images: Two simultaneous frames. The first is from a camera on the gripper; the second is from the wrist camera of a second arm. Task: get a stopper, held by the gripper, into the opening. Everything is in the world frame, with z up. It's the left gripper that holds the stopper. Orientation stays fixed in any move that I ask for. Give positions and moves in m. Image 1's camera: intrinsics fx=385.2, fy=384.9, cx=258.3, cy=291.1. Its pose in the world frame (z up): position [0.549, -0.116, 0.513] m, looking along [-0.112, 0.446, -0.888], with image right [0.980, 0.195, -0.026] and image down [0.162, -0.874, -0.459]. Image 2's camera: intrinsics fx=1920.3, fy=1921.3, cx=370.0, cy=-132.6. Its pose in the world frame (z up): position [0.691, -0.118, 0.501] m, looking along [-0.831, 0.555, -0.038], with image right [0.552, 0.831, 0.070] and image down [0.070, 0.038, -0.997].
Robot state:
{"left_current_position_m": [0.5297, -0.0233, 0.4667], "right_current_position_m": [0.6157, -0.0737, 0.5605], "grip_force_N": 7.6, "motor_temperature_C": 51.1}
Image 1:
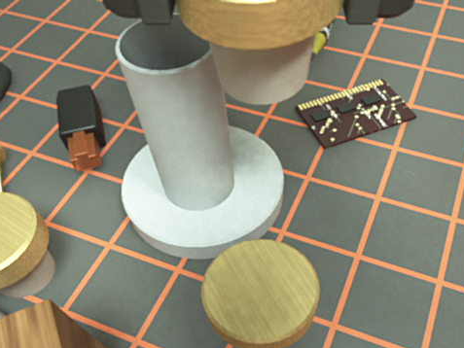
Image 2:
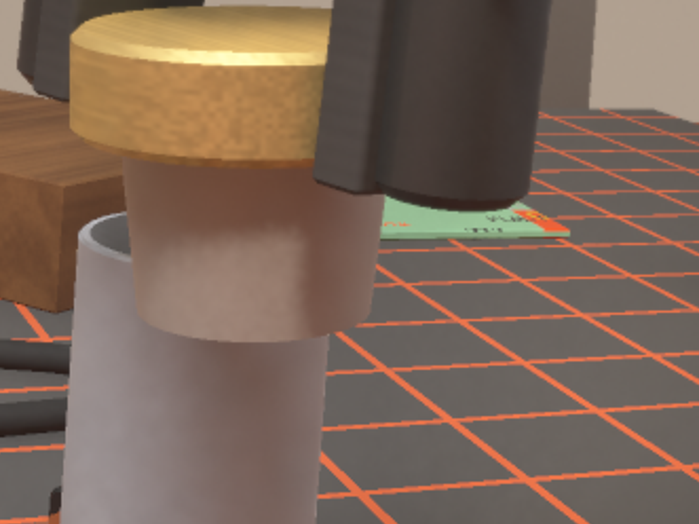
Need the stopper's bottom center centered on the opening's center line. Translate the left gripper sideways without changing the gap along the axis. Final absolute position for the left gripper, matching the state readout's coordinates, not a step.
[0.4994, -0.0118, 0.4667]

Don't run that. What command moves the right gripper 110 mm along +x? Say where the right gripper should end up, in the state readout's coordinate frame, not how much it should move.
[0.7257, -0.0737, 0.5605]
